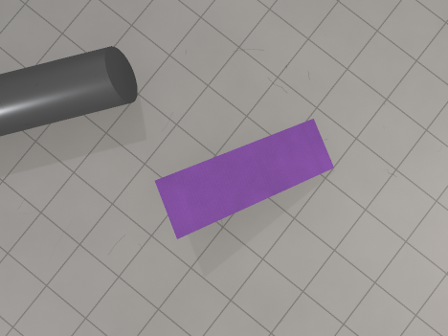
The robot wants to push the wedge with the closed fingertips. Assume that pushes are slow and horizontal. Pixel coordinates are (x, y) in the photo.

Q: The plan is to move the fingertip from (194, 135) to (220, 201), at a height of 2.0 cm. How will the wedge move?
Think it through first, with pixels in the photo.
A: In the photo, it goes mostly down.
The center of mass is at (231, 181).
The push's line passes left of the center of mass.
Pushing down, left of the center of mass, turns it counterclockwise.
Answer: It slides, and turns counterclockwise by about 35° (seen from above).
